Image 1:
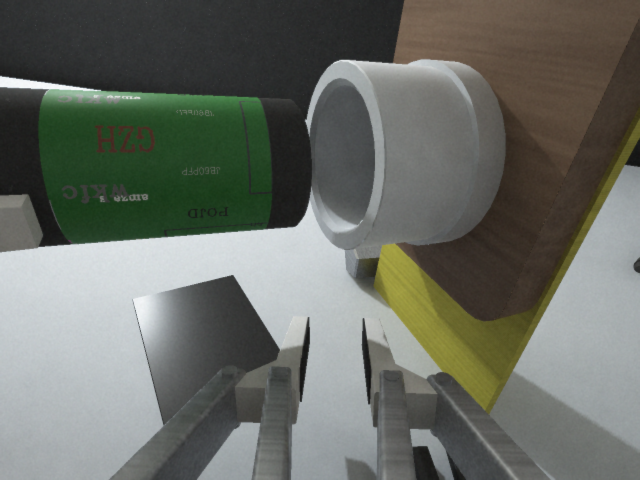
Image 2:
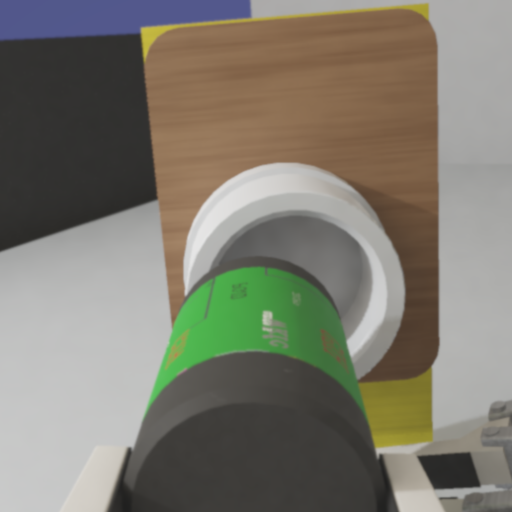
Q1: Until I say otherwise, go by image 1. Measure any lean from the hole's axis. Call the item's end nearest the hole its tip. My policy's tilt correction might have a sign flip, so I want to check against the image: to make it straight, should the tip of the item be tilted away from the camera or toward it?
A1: The tip should be tilted away from the camera.
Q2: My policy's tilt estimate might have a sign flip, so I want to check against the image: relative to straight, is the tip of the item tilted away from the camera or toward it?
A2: The tip is tilted toward the camera.
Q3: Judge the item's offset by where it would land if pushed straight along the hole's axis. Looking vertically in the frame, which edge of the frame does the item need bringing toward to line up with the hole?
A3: The top edge
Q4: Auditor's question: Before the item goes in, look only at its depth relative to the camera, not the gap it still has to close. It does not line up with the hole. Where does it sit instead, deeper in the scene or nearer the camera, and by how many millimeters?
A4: Deeper in the scene, 12.6 mm
